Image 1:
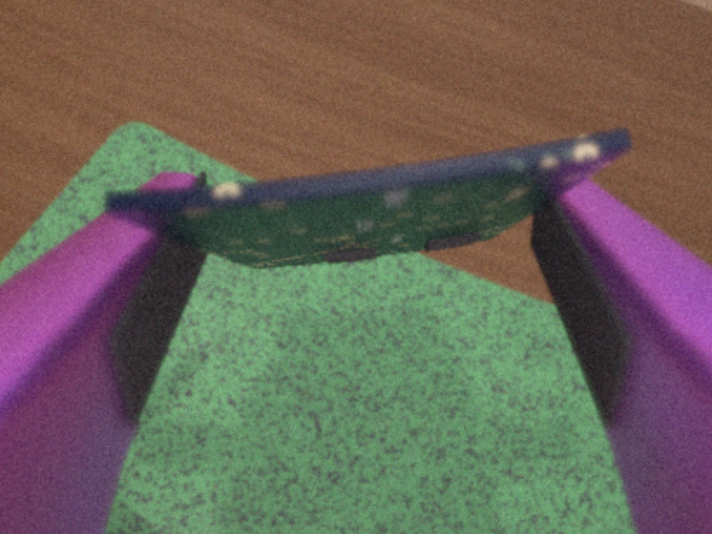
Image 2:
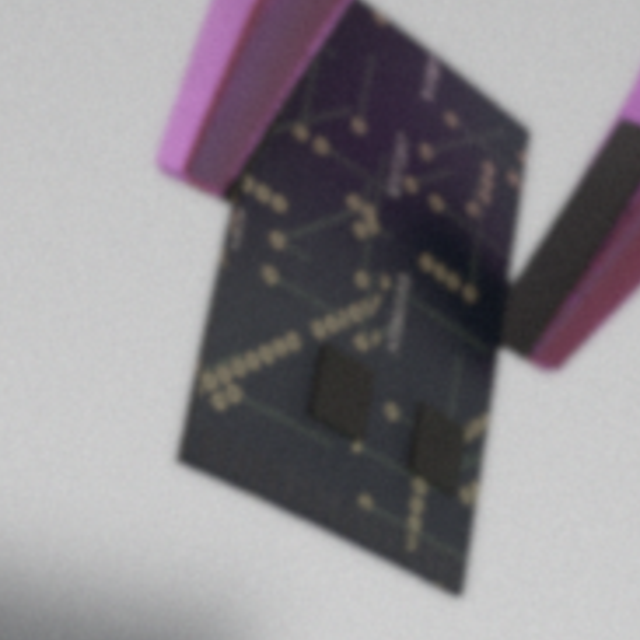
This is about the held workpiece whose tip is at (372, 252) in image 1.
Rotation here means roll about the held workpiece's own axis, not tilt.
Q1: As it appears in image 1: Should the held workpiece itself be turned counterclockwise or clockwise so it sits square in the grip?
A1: Clockwise
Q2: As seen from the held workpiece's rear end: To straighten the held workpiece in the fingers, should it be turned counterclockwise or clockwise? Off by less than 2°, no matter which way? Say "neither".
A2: Clockwise
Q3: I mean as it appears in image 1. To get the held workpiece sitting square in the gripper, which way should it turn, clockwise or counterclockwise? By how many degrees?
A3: Clockwise, 8°
